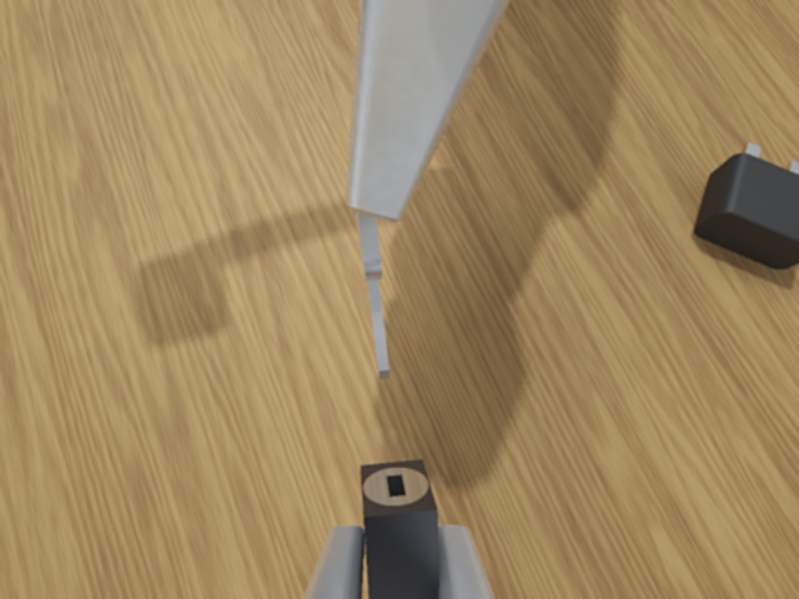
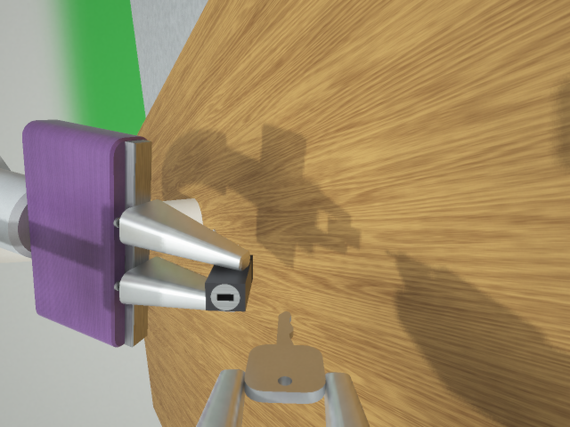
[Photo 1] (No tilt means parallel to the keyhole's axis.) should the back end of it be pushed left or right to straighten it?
right
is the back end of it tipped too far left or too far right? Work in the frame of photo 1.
left
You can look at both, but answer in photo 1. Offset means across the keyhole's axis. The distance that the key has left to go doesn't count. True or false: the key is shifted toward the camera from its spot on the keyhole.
False
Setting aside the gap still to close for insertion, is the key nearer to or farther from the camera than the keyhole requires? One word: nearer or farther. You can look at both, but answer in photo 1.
farther
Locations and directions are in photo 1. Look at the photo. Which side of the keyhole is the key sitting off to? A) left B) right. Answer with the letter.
A
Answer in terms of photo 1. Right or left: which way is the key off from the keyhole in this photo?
It's off to the left.
